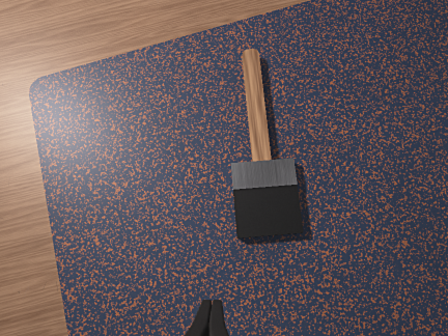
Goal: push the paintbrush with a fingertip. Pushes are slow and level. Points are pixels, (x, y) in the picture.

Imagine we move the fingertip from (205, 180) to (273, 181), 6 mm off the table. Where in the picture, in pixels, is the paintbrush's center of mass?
(261, 161)

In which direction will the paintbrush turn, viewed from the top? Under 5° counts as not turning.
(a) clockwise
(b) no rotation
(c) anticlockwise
c
